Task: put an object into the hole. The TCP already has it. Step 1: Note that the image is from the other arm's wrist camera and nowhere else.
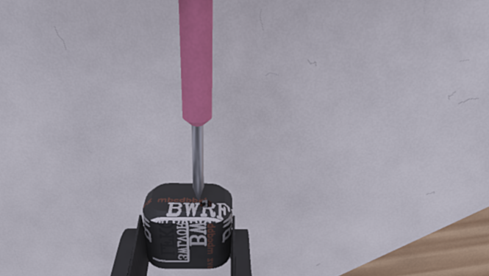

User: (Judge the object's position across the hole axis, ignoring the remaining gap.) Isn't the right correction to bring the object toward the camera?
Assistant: Yes

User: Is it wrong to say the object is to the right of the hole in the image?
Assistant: Yes

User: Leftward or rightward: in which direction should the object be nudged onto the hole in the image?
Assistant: Rightward
